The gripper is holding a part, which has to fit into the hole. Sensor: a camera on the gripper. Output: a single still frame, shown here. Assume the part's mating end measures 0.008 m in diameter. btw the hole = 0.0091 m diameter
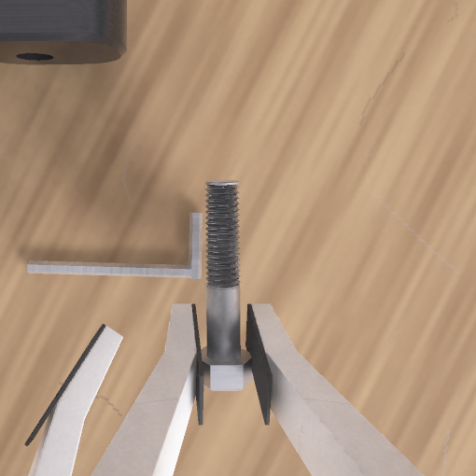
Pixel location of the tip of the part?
(222, 181)
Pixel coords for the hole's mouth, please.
(35, 56)
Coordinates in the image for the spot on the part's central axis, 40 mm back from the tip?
(223, 354)
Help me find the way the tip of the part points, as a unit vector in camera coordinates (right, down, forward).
[-0.01, -1.00, -0.04]
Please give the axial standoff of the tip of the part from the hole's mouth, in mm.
30 mm
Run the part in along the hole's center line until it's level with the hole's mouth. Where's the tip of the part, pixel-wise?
(221, 48)
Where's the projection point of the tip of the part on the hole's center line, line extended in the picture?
(34, 181)
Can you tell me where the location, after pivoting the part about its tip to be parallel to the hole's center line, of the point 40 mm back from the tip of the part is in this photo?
(222, 357)
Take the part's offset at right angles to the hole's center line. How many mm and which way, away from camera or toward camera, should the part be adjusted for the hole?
12 mm away from the camera.
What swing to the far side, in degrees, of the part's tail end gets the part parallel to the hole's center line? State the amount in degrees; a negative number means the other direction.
-3
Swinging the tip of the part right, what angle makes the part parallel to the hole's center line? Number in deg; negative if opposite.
1
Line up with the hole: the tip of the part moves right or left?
left
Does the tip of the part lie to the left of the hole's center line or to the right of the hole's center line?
right
